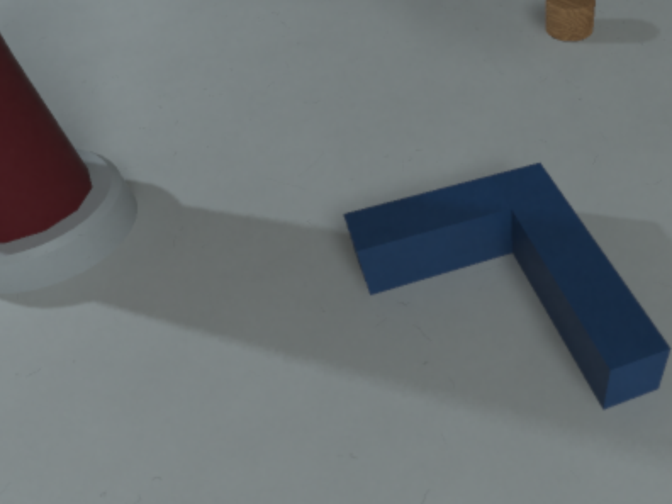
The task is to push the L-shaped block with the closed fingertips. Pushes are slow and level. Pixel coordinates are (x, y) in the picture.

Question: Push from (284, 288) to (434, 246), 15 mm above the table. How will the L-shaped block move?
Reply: It slides, and turns clockwise by about 10° (seen from above).
